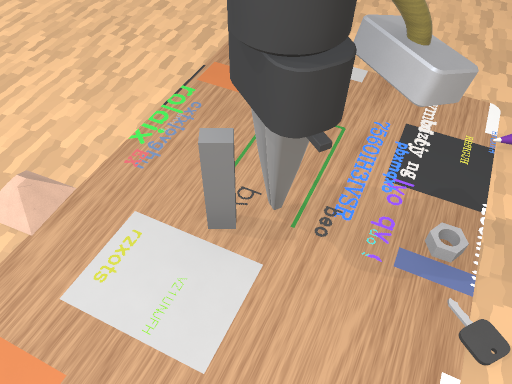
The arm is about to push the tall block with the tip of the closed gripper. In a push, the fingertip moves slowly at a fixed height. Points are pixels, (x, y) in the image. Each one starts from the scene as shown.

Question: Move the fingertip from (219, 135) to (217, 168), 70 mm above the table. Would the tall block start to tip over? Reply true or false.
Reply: true

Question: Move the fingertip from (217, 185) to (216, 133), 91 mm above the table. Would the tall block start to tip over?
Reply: Yes
